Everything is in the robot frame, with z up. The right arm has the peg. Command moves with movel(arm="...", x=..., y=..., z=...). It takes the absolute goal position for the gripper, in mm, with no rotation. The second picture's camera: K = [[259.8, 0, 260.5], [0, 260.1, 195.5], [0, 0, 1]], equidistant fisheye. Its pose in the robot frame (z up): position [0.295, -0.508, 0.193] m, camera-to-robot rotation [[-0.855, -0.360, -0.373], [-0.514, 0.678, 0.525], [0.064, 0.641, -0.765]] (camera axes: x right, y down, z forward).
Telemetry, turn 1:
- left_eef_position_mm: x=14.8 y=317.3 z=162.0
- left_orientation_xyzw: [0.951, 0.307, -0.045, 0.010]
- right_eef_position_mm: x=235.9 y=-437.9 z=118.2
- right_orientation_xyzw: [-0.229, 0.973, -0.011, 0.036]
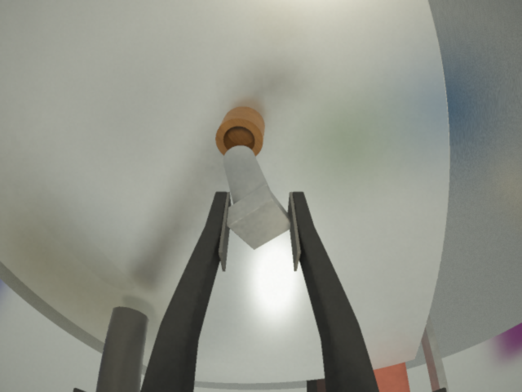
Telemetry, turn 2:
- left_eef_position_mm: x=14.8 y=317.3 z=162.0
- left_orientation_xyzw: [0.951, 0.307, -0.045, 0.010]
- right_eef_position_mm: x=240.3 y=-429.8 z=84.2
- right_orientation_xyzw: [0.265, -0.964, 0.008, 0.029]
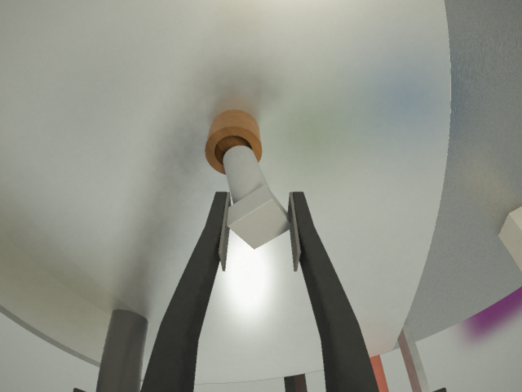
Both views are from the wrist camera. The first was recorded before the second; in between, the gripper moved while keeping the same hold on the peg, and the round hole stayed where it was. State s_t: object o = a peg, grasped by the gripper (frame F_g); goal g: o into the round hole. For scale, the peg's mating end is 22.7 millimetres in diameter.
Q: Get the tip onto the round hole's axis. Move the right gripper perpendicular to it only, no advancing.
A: movel(arm="right", x=245.0, y=-430.5, z=84.2)

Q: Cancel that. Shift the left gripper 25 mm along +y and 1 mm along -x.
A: movel(arm="left", x=13.8, y=342.3, z=162.0)

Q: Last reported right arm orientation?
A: [0.265, -0.964, 0.008, 0.029]
